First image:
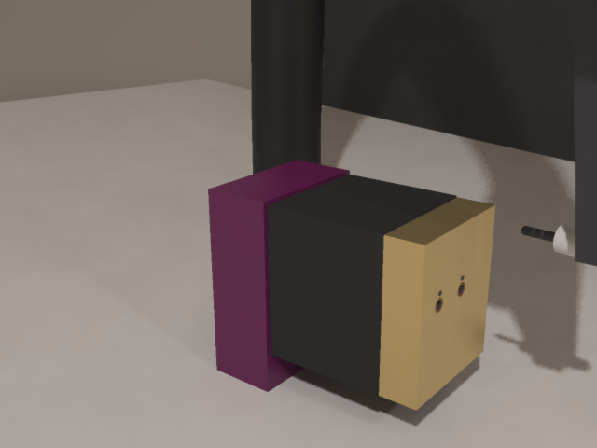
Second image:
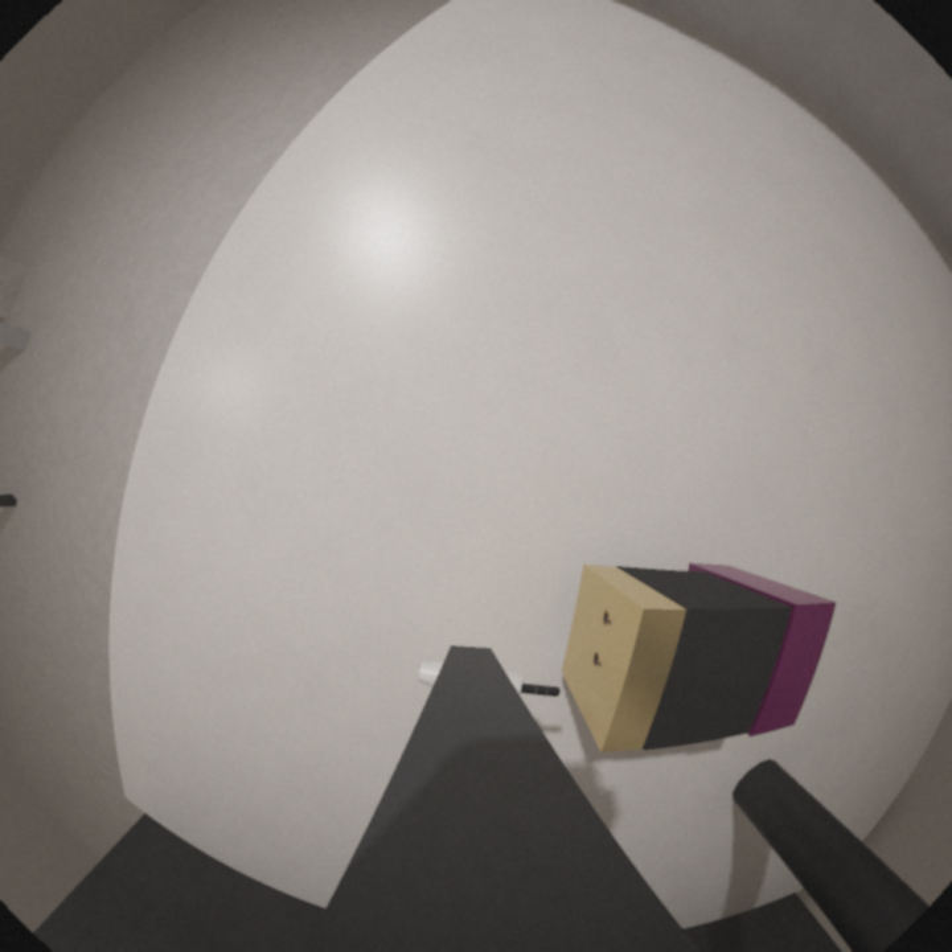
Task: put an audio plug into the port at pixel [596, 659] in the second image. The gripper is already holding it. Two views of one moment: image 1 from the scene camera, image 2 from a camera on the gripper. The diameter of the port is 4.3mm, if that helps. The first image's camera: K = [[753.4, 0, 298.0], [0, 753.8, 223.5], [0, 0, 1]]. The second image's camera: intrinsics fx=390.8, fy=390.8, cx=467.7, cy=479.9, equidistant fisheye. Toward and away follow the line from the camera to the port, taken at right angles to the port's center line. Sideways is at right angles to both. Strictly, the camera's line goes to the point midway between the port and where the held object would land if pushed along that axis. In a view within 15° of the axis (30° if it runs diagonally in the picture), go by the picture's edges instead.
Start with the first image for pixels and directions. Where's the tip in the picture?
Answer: (522, 229)
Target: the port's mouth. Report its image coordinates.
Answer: (461, 289)
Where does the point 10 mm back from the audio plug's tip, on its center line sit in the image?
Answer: (548, 236)
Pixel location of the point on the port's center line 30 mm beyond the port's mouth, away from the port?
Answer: (533, 309)
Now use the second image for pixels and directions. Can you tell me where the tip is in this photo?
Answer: (559, 691)
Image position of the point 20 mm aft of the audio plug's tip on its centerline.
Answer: (498, 685)
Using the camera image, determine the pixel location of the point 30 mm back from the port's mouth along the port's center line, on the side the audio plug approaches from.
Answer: (524, 655)
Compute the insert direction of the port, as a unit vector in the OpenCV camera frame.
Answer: [0.99, 0.13, 0.01]
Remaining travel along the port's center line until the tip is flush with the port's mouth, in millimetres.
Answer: 23 mm
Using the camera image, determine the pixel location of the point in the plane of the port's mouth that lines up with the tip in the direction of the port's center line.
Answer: (624, 692)
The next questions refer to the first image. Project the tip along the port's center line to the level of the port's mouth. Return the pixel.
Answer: (464, 217)
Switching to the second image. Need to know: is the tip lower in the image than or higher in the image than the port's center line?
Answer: lower
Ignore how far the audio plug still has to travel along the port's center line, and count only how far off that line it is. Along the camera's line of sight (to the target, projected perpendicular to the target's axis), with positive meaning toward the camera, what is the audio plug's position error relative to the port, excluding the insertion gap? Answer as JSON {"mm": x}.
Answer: {"mm": 28}
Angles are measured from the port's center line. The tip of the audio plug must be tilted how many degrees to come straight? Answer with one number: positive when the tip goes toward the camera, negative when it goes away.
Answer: +2°
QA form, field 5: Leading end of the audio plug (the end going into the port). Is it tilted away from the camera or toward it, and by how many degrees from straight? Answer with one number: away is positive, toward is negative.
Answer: 2°
